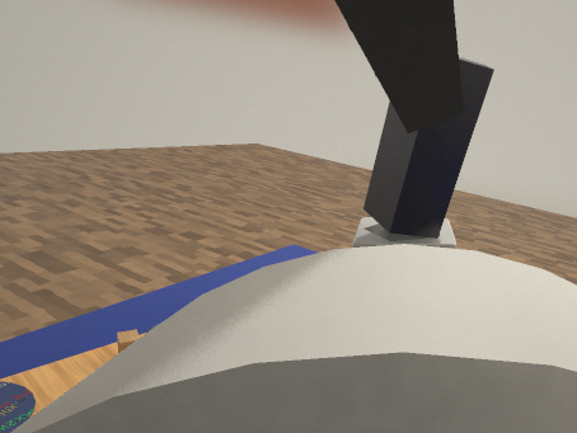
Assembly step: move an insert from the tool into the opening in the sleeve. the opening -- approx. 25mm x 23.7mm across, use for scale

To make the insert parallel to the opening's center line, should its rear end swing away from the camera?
Yes
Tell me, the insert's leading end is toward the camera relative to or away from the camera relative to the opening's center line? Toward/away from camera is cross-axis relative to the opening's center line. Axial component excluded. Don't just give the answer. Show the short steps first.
Tip at (404, 219), opening at (404, 229)
Gap along the axis ≈ 3.7 mm
Pushed straight in, it lands at (404, 231)
Its miss has a component of 2.1 px toward the camera
Scale that way ≈ 0.92 px/mm
Offset = 2.1 / 0.92 = 2.3 mm
Answer: Toward
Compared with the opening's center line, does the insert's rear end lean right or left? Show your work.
Tip at (404, 219)
20 mm back along its center line: (422, 158)
If it were straight, that would be at (404, 154)
The difference has a component of 17.1 px right
At about 3.42 px/mm, that's 17.1 / 3.42 = 5.0 mm
Its rear end leans asin(5.0 / 20) = 14° that way, so its tip points left
Answer: Right
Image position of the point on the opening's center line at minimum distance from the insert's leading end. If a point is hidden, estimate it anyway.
(405, 218)
